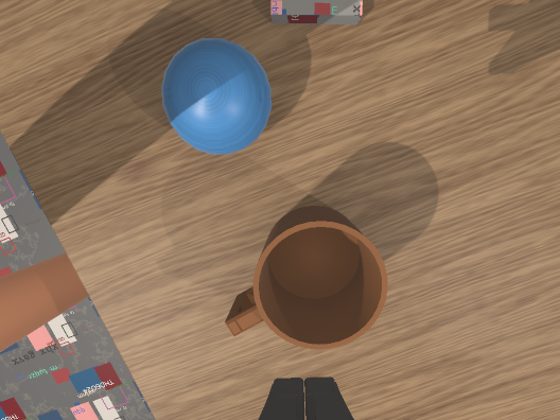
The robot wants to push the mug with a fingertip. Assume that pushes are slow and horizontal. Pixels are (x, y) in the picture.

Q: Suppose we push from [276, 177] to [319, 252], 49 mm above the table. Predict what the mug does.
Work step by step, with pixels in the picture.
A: In the picture, it goes mostly down.
The center of mass is at [309, 270].
The push's line passes right of the center of mass.
Pushing down, right of the center of mass, turns it clockwise.
Answer: It slides, and turns clockwise by about 25° (seen from above).
